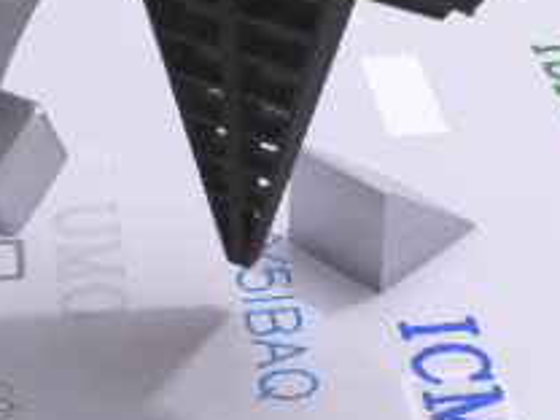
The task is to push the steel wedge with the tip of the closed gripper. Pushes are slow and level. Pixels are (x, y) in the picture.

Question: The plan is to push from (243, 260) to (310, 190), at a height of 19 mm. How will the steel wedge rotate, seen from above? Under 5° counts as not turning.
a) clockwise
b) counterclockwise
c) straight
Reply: a
